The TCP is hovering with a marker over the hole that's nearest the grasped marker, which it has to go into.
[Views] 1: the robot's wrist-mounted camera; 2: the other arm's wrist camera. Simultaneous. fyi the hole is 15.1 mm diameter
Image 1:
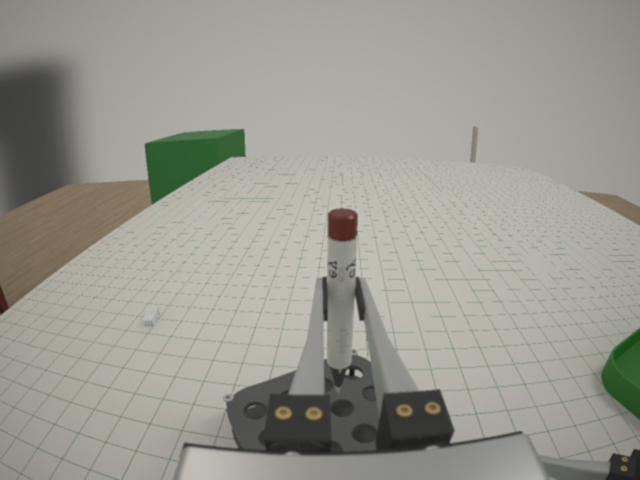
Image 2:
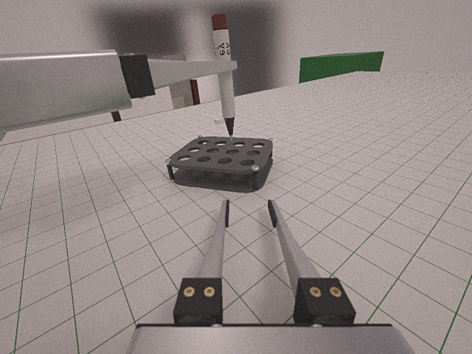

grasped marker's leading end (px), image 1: (338,392)
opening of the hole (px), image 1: (342,407)
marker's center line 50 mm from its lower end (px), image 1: (340,328)
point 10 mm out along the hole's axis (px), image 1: (342,397)
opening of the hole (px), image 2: (232,151)
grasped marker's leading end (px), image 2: (231,140)
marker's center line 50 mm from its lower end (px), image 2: (226,93)
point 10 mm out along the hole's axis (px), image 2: (231,143)
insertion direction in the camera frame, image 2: [0.07, 0.87, 0.49]
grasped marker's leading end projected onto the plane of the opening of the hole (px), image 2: (232,150)
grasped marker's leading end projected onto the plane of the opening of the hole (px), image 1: (337,404)

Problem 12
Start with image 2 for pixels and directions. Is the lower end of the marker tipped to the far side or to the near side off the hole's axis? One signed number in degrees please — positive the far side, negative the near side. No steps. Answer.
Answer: 0

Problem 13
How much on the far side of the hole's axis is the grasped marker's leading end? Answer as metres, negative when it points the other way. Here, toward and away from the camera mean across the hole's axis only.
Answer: +0.0038
